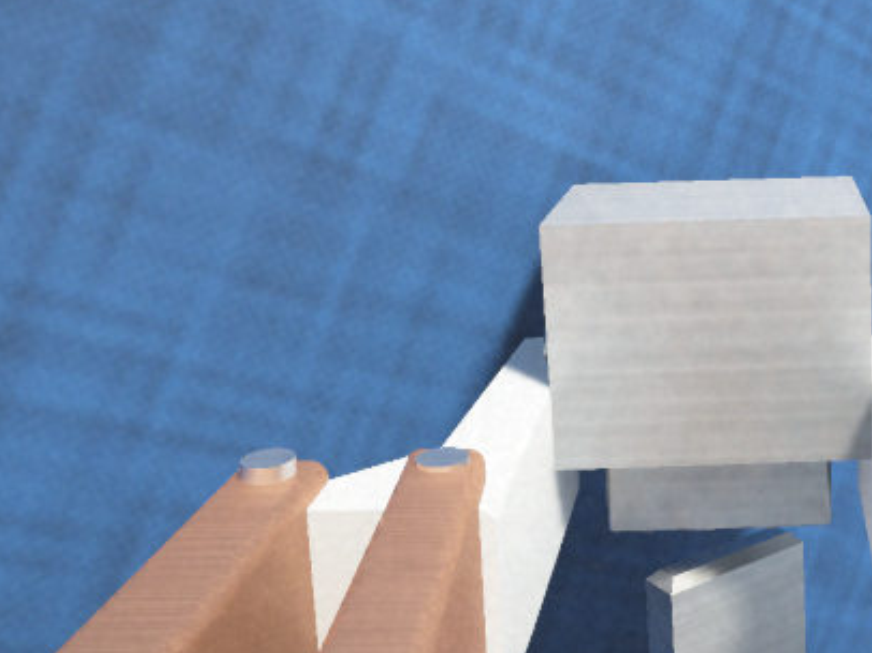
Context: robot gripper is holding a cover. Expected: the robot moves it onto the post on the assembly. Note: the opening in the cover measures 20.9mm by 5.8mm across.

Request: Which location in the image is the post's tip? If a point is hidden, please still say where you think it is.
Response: (726, 549)
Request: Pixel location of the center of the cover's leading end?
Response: (721, 509)
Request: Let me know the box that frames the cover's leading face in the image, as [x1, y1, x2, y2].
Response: [607, 487, 832, 533]
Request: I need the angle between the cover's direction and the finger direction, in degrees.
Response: 91 degrees
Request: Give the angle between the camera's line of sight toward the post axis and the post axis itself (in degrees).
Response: 64 degrees
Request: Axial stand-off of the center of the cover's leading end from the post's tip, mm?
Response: 6 mm
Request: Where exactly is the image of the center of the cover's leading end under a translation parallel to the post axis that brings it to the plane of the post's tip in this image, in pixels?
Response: (723, 558)
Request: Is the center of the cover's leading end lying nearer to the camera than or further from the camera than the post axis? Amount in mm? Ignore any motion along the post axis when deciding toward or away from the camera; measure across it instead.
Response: nearer, 2 mm
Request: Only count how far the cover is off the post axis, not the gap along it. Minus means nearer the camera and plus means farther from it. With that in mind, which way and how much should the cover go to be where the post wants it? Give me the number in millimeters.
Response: +2 mm
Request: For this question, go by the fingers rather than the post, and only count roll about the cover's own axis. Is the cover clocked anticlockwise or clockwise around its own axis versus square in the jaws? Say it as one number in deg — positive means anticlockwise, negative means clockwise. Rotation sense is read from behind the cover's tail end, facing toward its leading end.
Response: 0
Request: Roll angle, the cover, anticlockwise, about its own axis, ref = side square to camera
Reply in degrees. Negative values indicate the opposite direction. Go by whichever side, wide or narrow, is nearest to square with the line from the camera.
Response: -2
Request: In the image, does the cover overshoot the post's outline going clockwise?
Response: Yes.
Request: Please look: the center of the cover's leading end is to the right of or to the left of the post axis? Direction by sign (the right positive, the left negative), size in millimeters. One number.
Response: 0
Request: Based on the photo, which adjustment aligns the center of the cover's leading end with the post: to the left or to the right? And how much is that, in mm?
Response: 0 mm
